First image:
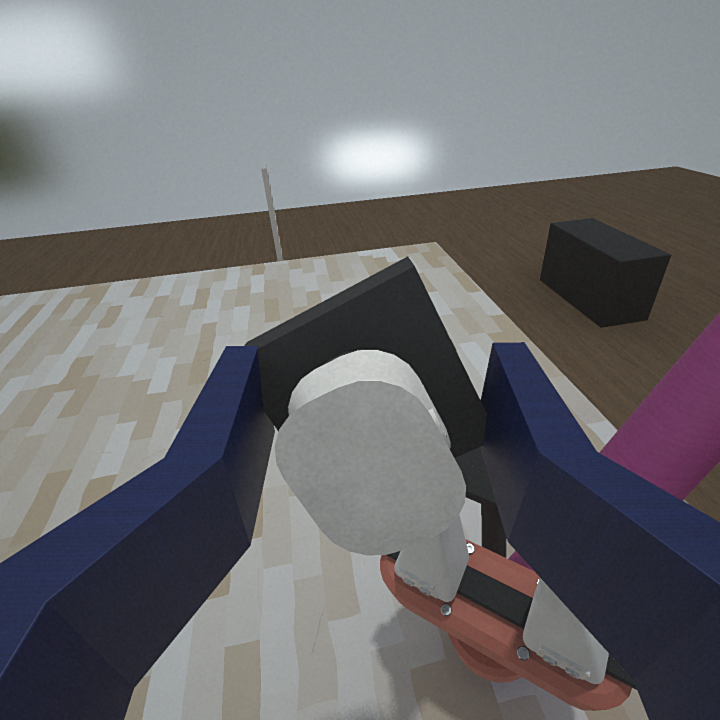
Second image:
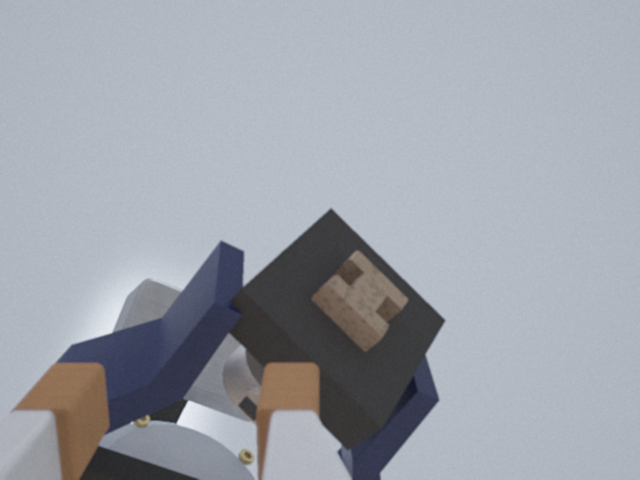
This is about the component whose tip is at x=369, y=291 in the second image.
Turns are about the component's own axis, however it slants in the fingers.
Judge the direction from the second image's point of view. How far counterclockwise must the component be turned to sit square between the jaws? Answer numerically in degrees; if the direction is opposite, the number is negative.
27

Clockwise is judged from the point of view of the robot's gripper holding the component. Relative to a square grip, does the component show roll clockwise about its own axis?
no

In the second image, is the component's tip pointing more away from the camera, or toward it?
toward

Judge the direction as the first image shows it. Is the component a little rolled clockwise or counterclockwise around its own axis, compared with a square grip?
counterclockwise

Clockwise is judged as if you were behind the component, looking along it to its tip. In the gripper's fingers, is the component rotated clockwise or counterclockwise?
counterclockwise
